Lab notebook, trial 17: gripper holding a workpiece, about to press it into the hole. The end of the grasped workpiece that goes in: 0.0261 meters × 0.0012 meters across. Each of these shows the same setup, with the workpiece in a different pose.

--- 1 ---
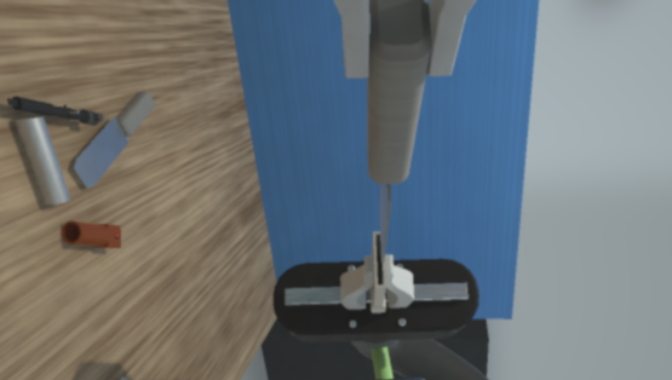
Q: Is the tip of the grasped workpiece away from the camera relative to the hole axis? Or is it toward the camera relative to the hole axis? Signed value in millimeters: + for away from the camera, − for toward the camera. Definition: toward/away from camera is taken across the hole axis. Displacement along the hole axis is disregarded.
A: 0
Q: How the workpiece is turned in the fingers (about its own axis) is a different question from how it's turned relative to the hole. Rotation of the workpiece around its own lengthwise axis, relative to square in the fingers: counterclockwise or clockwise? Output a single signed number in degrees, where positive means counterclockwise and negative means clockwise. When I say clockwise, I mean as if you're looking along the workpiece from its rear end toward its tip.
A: 0
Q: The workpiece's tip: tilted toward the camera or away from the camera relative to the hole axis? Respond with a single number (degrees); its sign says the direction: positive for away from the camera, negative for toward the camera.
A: 0
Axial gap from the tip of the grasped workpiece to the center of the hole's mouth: 28 mm

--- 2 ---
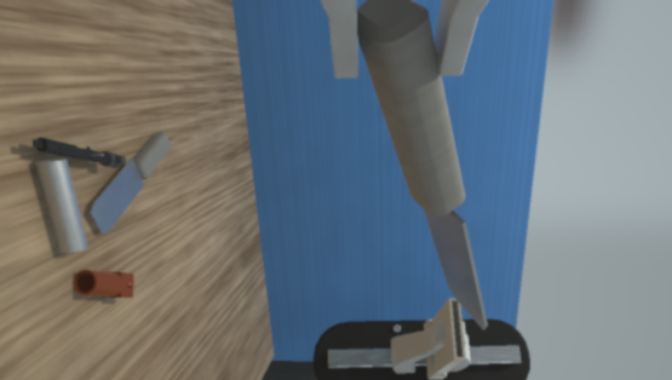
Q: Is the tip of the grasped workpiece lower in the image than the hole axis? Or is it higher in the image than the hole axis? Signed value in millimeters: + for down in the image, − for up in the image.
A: 1
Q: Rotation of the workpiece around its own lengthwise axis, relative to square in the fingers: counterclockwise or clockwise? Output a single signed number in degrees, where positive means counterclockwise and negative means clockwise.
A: 28
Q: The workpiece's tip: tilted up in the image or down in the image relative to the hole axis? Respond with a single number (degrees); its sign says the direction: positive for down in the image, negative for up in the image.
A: 13
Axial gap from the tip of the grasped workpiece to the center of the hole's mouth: 30 mm

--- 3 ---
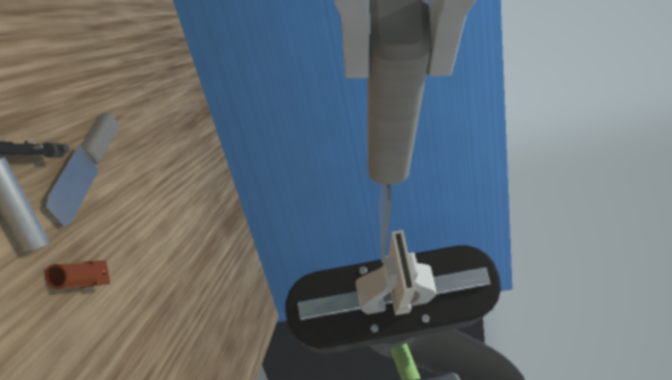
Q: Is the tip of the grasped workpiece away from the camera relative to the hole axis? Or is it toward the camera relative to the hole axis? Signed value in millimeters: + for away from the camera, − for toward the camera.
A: 4
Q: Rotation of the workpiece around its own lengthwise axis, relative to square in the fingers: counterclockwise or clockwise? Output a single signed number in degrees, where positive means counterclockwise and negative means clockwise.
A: 0
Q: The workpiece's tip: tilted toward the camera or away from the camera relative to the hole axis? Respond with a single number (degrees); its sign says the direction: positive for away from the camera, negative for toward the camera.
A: -2
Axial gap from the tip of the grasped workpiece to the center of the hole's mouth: 10 mm

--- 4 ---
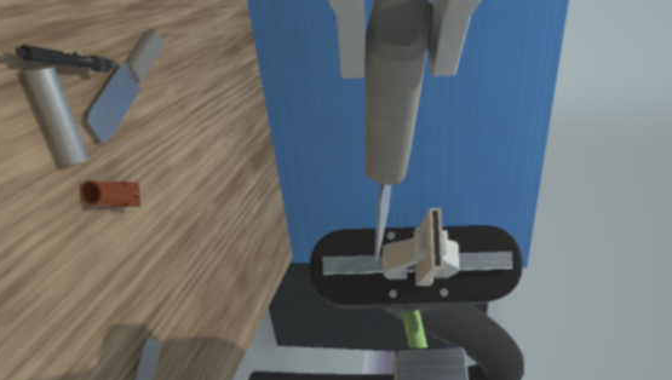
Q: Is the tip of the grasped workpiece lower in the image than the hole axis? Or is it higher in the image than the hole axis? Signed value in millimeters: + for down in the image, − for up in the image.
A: 4
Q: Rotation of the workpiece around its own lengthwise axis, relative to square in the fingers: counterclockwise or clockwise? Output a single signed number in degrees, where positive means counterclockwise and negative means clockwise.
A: -14
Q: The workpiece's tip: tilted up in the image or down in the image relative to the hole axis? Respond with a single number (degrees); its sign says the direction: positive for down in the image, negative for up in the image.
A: 8
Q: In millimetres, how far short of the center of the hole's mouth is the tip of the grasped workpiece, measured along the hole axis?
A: Can't tell exactly when looking along the axis: about 0 to 20 mm. A look from the side would settle it.

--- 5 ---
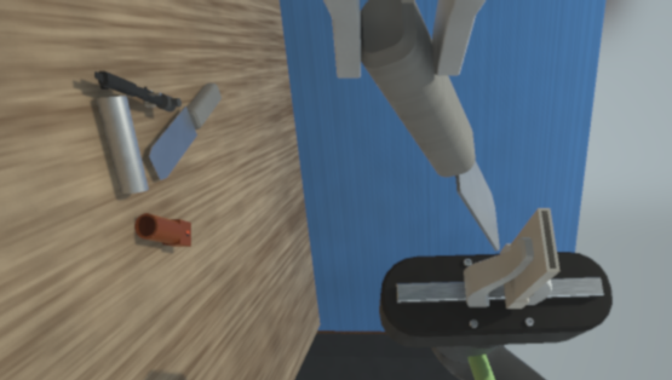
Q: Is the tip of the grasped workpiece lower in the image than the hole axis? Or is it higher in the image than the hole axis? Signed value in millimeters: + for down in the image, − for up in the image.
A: -5
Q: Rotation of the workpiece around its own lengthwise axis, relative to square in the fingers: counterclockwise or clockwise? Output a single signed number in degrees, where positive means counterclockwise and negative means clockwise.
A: 1
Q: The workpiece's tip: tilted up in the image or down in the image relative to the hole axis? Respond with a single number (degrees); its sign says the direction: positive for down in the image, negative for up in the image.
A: -4
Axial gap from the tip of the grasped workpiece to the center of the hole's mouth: 1 mm

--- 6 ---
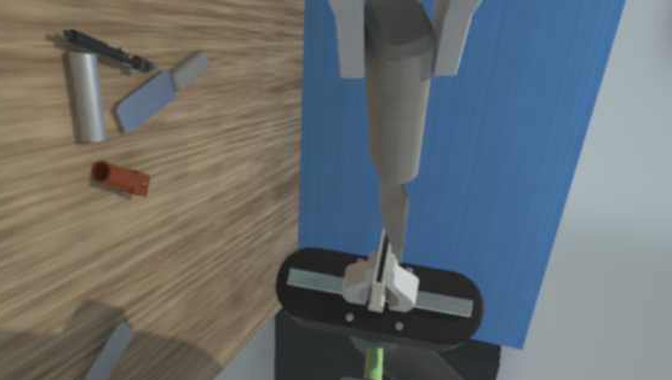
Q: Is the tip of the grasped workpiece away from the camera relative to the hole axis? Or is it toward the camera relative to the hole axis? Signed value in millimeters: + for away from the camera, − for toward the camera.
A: 0
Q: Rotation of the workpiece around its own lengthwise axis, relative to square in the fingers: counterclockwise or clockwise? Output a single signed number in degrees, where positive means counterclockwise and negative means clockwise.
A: 17
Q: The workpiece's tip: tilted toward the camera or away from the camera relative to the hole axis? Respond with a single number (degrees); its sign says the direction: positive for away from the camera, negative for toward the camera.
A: 0
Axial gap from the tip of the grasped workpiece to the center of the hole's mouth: 23 mm

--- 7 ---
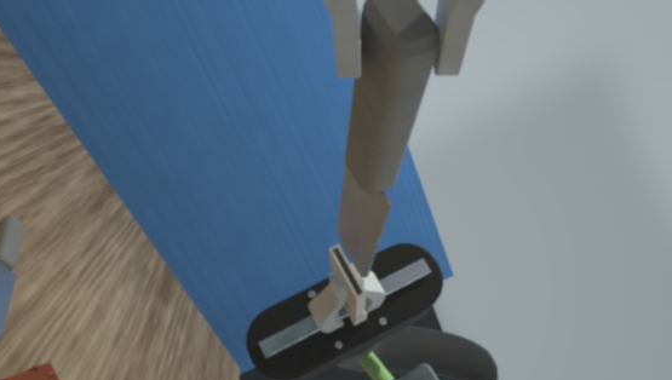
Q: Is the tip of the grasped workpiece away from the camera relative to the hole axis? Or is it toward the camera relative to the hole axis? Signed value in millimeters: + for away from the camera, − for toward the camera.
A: -2
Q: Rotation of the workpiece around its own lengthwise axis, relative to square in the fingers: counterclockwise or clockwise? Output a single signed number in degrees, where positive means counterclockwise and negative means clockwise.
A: 28
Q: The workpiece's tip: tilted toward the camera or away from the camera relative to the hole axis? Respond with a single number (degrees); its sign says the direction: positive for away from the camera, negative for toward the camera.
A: -3
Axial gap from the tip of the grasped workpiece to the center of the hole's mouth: 25 mm

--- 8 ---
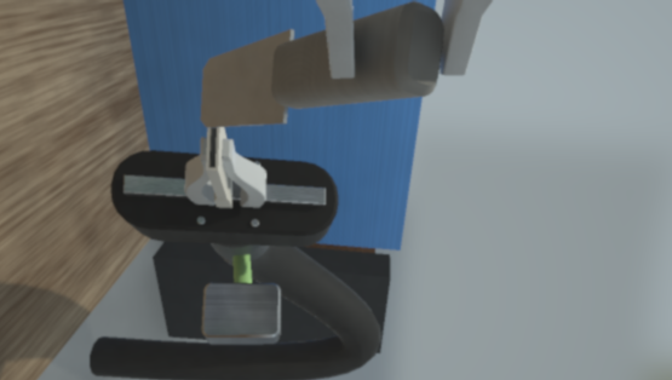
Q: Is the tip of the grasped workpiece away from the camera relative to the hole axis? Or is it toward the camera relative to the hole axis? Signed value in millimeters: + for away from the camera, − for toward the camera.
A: 4
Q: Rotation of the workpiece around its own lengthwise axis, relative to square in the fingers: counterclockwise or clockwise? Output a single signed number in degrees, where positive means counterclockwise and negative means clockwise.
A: -11
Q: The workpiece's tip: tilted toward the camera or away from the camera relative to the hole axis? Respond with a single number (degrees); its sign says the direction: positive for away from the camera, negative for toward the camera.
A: 28
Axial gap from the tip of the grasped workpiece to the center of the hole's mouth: 35 mm
